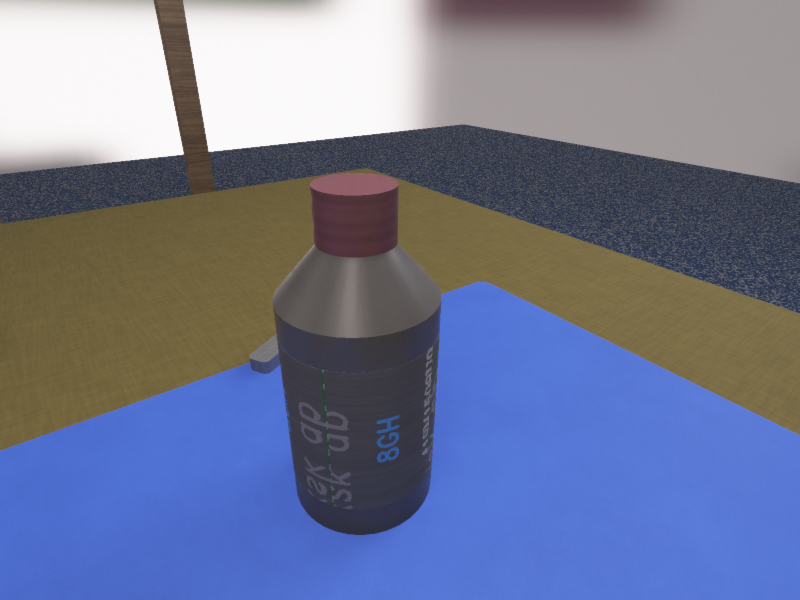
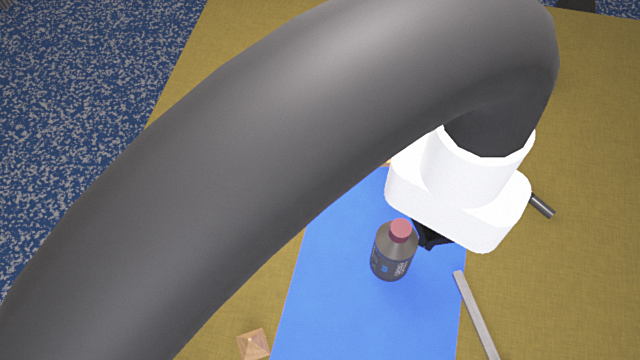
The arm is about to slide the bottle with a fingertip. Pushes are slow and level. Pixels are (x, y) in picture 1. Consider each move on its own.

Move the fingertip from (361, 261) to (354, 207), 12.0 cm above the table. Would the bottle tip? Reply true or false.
true

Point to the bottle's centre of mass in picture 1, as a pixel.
(360, 377)

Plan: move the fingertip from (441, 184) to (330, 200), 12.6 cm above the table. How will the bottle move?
It starts to tip over.
